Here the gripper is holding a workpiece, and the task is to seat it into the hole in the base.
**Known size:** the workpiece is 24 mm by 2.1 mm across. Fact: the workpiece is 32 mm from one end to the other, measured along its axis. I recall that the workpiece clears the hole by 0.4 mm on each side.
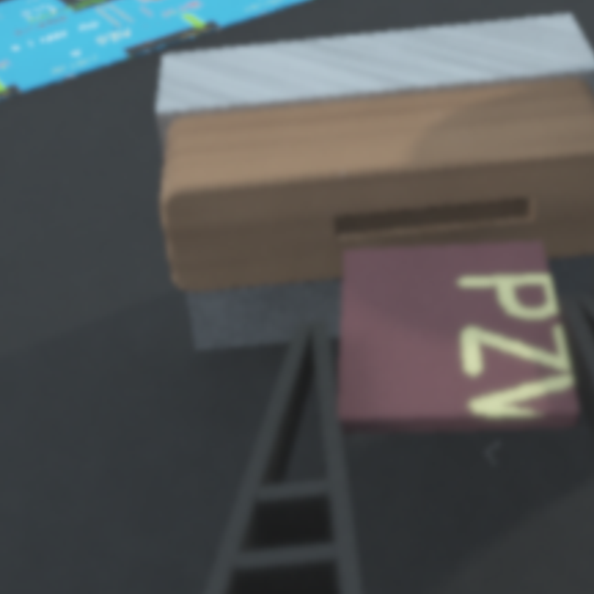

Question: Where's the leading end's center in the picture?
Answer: (442, 252)
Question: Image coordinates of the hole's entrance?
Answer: (434, 218)
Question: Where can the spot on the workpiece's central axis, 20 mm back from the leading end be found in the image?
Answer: (451, 351)
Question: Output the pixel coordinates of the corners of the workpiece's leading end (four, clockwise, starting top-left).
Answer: (344, 249), (541, 240), (541, 254), (345, 263)
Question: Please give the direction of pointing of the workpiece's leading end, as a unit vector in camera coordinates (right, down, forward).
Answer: [0.06, -0.50, 0.86]
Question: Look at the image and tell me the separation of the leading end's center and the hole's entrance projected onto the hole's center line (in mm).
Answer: 8
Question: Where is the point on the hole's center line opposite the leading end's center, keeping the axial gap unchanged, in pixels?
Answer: (442, 252)
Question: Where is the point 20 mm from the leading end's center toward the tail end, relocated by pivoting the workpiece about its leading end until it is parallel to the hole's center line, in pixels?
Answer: (467, 354)
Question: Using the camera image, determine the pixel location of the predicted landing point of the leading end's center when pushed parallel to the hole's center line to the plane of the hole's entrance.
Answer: (433, 218)
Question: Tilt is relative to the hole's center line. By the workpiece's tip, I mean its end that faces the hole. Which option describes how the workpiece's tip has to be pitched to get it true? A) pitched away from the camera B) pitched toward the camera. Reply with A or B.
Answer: B
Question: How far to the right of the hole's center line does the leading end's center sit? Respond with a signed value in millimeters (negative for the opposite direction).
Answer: 0
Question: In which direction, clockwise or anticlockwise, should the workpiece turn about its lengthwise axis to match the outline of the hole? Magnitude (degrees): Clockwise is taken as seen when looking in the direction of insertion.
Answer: 0 deg
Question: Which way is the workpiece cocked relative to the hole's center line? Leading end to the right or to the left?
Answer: Right
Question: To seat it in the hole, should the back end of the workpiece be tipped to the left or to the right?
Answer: right
